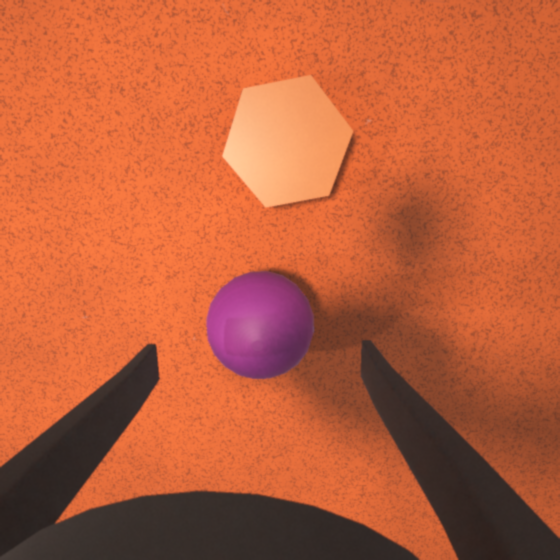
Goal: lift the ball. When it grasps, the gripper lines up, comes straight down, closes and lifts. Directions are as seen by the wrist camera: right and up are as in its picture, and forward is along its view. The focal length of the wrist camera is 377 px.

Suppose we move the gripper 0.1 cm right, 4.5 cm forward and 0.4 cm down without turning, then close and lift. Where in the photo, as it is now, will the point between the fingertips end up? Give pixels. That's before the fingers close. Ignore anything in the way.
(266, 349)

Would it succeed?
Yes.
